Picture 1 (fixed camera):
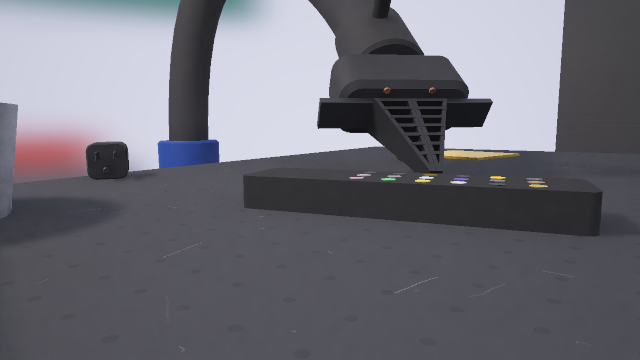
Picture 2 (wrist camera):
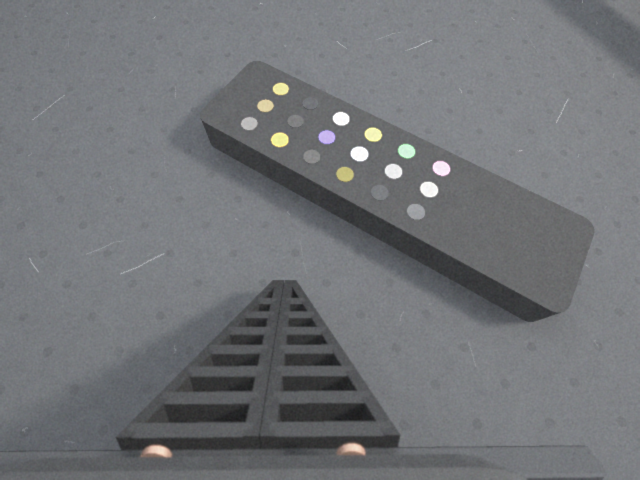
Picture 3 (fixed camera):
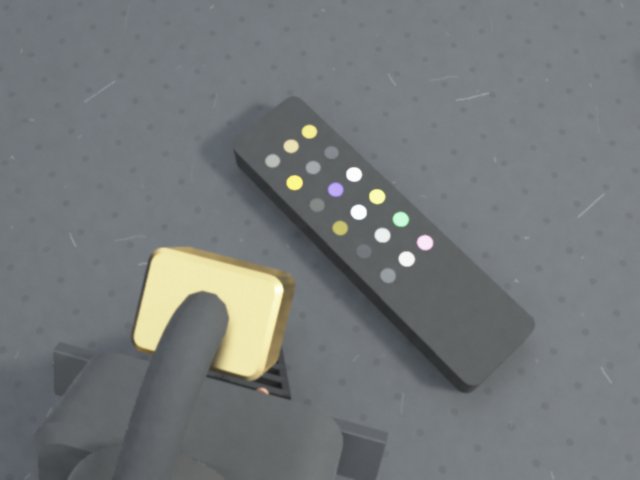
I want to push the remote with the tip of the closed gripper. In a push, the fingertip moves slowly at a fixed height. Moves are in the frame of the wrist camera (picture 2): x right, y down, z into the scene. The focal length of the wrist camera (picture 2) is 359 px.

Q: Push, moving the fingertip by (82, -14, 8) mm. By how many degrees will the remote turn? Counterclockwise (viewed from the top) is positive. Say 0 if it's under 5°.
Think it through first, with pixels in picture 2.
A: The push goes from (284, 289) to (495, 251).
In picture 2, it goes mostly right.
The center of mass is at (381, 178).
The push's line passes below the center of mass.
Pushing right, below the center of mass, turns it counterclockwise.
Answer: 11
